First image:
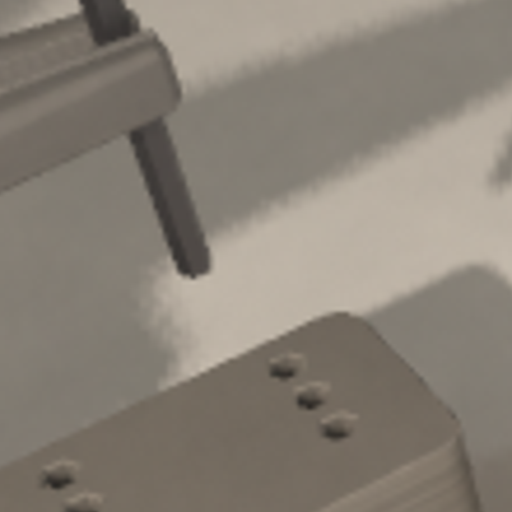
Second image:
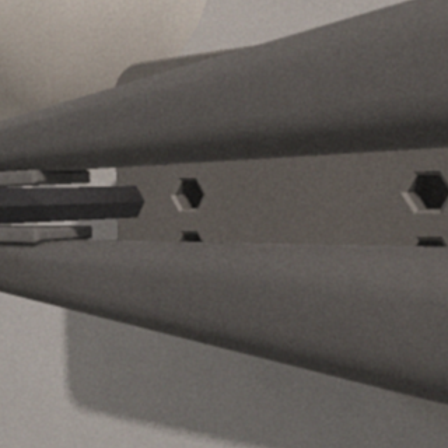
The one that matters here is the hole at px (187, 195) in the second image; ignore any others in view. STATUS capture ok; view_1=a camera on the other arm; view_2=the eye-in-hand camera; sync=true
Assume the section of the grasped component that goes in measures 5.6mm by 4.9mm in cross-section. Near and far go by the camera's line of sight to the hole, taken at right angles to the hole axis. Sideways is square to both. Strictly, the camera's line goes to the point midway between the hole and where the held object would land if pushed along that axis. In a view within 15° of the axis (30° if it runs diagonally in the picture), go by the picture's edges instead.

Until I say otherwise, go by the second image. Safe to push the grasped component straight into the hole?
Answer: Not yet. Move the grasped component 0.6 mm toward the top of the picture and 10.4 mm to the far side. Then guide it straight in.
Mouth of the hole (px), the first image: (311, 395)
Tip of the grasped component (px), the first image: (196, 269)
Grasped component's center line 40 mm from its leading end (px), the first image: (112, 30)
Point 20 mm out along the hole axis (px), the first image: (279, 301)
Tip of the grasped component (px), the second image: (130, 201)
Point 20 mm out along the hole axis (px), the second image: (121, 198)
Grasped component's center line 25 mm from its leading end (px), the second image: (16, 205)
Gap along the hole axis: 31.8 mm
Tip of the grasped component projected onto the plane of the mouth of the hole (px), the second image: (239, 195)
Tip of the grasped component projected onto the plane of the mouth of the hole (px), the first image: (254, 422)
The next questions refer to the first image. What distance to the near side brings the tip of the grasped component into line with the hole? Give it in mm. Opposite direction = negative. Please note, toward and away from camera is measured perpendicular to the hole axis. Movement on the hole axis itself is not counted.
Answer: -2.1
